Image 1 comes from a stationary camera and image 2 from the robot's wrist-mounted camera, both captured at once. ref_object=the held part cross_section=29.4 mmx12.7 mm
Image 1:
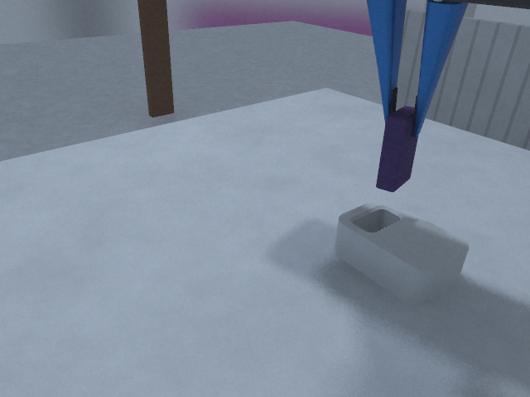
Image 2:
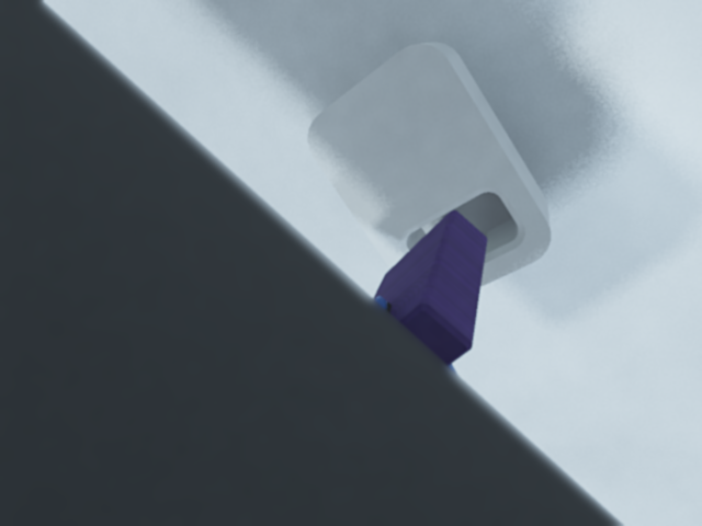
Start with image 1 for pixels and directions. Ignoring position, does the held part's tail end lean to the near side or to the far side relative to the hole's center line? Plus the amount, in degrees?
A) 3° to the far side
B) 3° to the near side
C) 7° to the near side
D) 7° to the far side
A

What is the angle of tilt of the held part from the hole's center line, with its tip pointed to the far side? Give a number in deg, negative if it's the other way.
-3

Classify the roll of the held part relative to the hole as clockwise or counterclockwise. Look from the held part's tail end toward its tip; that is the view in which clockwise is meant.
Counterclockwise

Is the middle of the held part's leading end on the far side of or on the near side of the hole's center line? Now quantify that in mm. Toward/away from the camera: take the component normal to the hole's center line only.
Near side, 4.2 mm

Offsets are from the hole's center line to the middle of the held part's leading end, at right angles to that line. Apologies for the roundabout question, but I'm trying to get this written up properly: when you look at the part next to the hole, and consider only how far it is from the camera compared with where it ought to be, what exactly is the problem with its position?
It's too close to the camera

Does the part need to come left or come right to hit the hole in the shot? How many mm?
Left, 5.7 mm
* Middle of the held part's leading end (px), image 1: (393, 183)
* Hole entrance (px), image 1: (377, 218)
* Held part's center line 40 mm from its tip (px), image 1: (403, 123)
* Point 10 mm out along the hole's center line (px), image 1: (379, 206)
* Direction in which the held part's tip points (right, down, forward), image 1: [-0.03, 0.89, 0.46]
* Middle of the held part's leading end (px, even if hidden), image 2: (433, 257)
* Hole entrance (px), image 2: (459, 239)
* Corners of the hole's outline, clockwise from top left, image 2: (399, 240), (493, 188), (523, 237), (429, 284)
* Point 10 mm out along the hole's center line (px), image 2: (455, 250)
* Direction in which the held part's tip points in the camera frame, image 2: [0.29, -0.45, 0.85]
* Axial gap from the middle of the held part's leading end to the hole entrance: 30.7 mm
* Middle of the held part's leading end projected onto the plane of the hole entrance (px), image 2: (449, 221)
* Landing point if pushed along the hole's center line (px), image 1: (384, 222)

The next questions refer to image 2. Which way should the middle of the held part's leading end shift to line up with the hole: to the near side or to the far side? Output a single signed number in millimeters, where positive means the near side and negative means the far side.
-4.8

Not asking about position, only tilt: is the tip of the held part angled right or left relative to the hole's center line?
Left

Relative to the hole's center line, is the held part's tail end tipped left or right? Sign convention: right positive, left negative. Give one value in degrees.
+2
